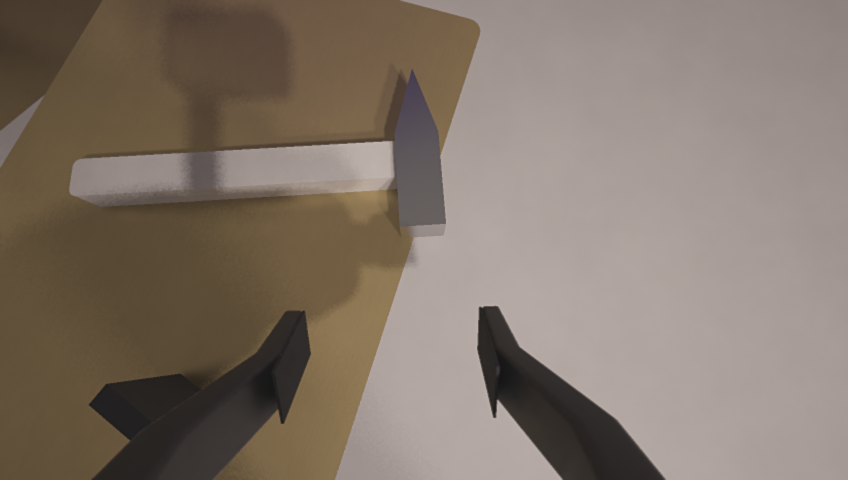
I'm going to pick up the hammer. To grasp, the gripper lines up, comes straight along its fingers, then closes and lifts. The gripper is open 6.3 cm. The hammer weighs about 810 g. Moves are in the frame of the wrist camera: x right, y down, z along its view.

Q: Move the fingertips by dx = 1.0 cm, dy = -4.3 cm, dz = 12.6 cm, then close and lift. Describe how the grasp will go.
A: It swings in the fingers, since they grip too far from its center of mass.

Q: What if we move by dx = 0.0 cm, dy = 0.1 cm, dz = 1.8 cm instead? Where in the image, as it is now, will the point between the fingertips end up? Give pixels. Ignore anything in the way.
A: [396, 324]

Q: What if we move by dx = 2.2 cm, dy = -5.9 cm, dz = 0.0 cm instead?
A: [451, 171]
